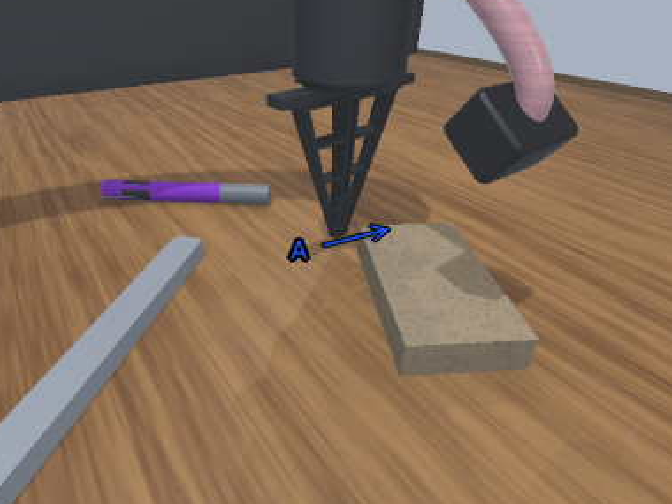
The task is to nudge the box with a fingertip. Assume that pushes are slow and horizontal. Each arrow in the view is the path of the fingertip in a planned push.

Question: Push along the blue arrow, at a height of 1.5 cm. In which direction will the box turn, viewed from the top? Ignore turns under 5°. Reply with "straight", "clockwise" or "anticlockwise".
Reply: clockwise
